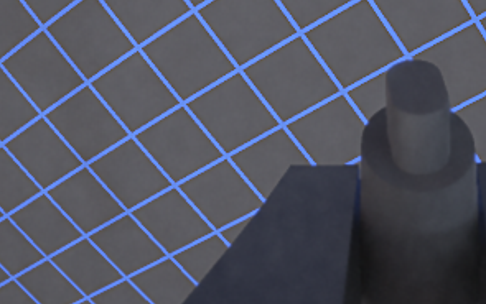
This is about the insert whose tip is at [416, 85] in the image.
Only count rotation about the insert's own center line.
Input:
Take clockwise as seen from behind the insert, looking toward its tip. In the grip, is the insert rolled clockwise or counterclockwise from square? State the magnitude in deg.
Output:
clockwise, 8°
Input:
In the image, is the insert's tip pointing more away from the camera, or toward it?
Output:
toward
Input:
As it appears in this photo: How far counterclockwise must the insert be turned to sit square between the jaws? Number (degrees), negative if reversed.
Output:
-8
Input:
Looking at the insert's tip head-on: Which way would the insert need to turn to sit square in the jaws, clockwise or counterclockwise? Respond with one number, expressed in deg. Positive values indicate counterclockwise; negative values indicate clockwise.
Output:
-8
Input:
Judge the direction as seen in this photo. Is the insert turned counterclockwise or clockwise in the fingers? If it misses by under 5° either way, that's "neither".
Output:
counterclockwise
